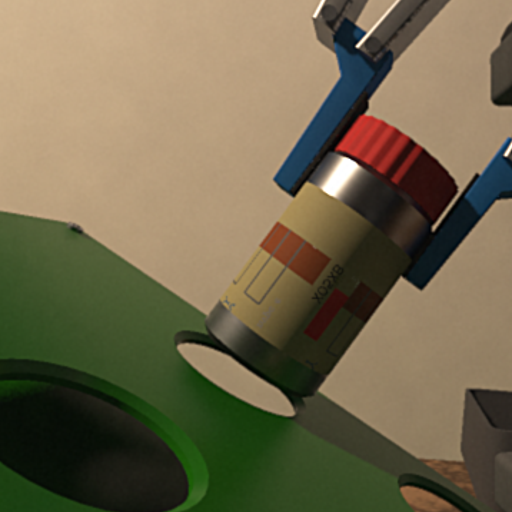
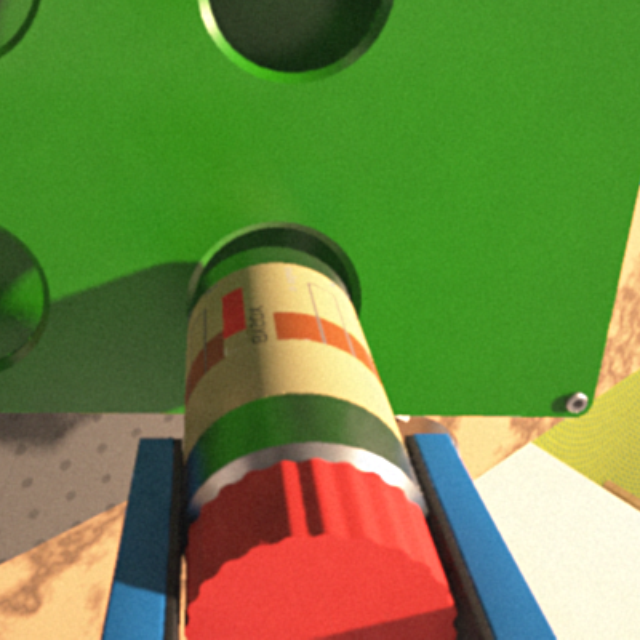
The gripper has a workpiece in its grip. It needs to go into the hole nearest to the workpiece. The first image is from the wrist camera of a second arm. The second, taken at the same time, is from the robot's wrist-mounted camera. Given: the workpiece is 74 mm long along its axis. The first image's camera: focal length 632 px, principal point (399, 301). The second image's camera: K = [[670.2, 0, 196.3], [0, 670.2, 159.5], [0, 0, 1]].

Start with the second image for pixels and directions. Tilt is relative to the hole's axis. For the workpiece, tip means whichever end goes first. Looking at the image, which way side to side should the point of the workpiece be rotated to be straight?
Left
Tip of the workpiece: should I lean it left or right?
Left.
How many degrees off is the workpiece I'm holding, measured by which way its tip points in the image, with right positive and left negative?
4.2°
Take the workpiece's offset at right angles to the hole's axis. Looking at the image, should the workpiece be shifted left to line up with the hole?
No
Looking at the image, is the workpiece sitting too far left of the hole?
Yes
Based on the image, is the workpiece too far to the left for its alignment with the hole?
Yes
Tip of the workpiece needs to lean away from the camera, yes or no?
Yes
